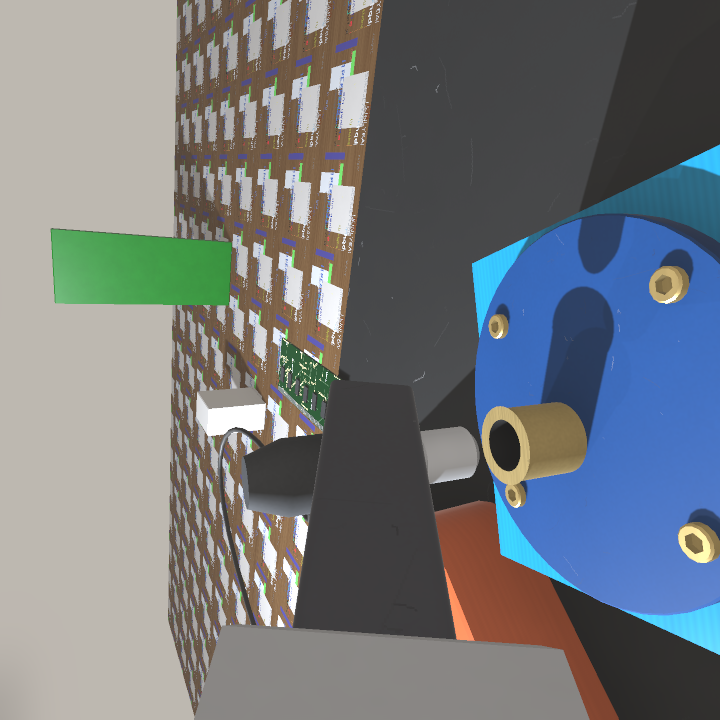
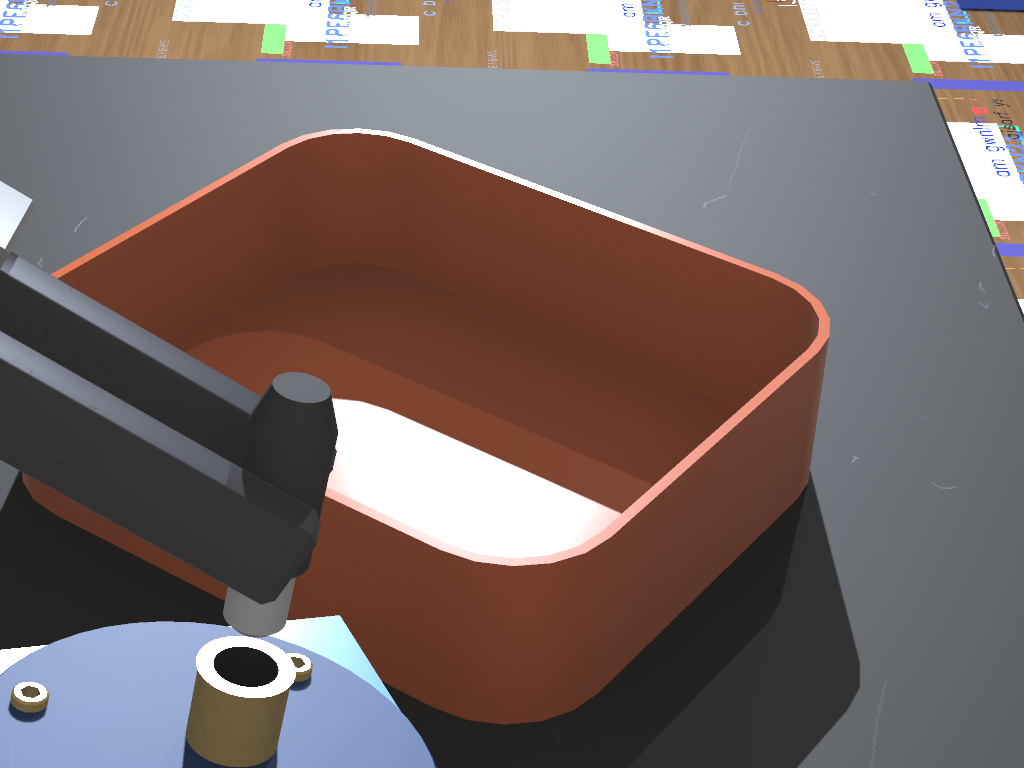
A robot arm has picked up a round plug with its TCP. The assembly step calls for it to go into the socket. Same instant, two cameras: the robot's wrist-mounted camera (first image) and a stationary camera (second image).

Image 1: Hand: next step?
It's lined up and straight, so push it straight in.
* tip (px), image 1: (469, 451)
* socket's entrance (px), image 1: (504, 445)
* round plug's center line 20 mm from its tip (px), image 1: (380, 463)
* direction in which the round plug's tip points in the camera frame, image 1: [0.94, -0.06, 0.35]
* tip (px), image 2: (253, 624)
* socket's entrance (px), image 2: (246, 666)
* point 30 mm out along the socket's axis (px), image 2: (275, 518)
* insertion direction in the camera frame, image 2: [-0.22, 0.85, 0.47]
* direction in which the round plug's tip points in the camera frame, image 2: [-0.22, 0.85, 0.47]
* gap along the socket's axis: 0.88 cm
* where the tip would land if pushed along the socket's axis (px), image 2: (244, 666)
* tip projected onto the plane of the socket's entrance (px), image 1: (504, 445)
